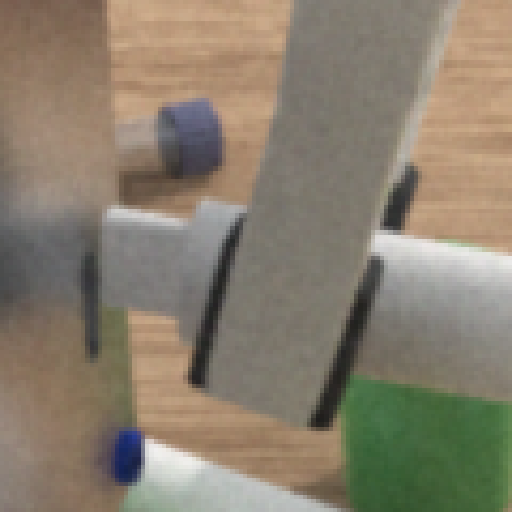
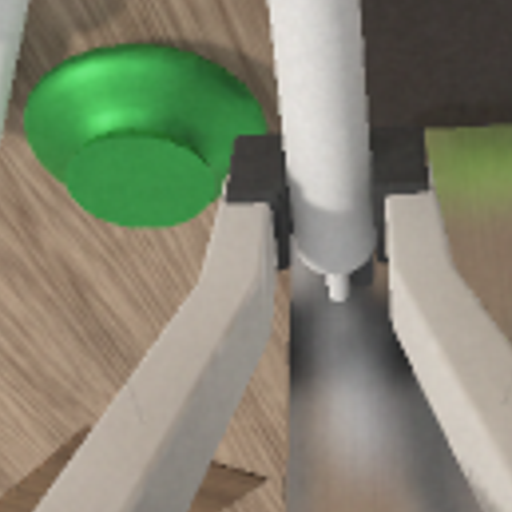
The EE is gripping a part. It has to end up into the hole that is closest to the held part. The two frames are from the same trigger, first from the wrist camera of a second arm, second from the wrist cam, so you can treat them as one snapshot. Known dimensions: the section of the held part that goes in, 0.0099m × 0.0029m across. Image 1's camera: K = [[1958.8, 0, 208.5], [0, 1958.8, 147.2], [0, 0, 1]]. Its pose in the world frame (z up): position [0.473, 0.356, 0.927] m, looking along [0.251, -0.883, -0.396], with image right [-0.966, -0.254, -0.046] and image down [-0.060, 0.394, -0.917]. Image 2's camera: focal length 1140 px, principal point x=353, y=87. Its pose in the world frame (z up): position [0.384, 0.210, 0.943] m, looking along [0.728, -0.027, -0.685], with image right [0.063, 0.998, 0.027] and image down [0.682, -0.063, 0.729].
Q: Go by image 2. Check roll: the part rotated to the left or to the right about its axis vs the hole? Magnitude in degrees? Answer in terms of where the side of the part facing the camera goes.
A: 0°
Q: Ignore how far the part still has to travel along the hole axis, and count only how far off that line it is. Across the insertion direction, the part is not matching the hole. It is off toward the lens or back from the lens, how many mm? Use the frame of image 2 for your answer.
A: Toward the lens, 3.5 mm.
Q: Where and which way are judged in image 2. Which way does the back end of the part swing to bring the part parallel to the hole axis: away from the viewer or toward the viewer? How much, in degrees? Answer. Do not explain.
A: 6° toward
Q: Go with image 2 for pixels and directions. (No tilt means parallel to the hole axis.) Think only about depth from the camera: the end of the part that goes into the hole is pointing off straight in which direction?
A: Toward the camera
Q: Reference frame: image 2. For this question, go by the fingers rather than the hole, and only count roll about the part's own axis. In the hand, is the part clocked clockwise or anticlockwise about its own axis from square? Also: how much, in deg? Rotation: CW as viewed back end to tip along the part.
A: 0°
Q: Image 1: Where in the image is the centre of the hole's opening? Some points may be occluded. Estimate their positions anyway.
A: x=91, y=307
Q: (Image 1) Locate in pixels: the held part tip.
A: x=105, y=255
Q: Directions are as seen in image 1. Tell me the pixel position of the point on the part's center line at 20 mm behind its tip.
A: x=314, y=294
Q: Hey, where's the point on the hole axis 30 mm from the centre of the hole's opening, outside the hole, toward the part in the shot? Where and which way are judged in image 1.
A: x=413, y=334
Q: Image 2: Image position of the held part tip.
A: x=338, y=276
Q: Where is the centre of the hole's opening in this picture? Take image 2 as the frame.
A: x=359, y=256
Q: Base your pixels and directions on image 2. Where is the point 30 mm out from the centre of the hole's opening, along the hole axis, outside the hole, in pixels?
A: x=346, y=127
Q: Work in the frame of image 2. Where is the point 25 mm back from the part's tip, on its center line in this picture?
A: x=328, y=156
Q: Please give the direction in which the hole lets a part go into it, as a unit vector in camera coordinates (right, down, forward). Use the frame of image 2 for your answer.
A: [0.06, 0.68, 0.73]
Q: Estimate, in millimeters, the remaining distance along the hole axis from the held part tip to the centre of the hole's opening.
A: 0.6 mm
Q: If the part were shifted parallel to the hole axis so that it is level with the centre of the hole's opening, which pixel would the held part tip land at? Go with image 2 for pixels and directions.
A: x=339, y=278
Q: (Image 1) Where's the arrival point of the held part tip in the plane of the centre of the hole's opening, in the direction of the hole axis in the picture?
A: x=99, y=255
